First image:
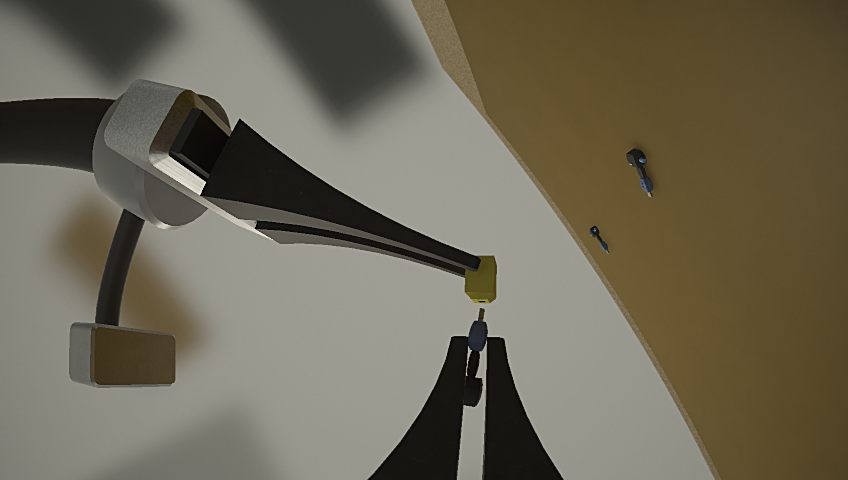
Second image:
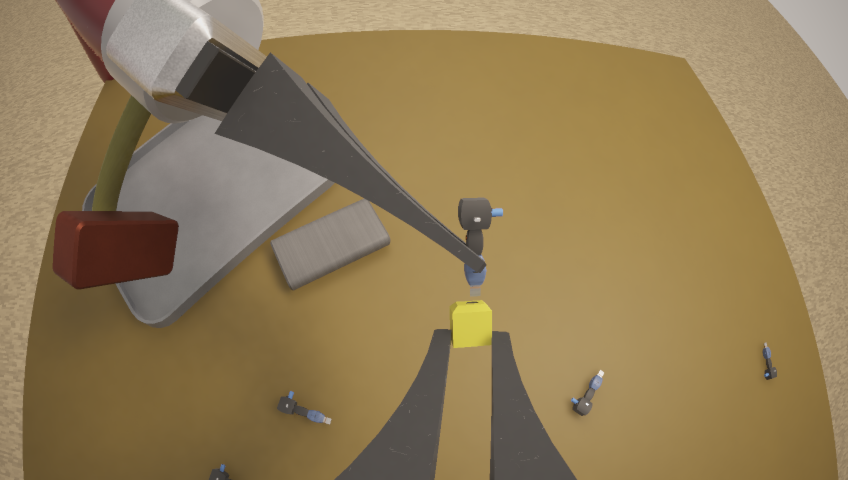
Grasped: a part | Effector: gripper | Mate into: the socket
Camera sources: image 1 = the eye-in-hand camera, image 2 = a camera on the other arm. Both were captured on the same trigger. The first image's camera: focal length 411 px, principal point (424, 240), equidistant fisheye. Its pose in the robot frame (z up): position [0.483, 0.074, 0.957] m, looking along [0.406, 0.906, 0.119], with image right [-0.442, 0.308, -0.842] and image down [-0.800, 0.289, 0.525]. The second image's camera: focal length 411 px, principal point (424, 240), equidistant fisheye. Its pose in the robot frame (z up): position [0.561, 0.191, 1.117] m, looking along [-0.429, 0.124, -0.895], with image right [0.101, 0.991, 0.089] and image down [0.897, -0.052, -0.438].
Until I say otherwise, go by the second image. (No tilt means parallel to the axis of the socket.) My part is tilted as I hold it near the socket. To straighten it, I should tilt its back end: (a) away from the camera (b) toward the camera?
a
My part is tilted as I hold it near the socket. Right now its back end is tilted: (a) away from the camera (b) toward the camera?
b
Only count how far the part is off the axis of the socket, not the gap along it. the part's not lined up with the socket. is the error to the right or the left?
to the right
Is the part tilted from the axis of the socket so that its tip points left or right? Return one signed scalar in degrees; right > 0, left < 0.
-1
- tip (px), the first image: (482, 308)
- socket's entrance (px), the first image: (482, 301)
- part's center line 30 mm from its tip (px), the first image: (469, 386)
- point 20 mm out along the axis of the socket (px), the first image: (479, 353)
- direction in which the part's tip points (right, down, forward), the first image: [0.18, -0.95, 0.26]
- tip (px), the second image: (474, 295)
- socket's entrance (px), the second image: (472, 302)
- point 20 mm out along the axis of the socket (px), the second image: (471, 251)
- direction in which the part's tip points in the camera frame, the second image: [0.04, 0.98, 0.22]
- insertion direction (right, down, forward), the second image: [0.04, 0.99, 0.10]
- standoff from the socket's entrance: 3 mm
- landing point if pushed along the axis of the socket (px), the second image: (475, 302)
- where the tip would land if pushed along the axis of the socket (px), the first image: (482, 302)
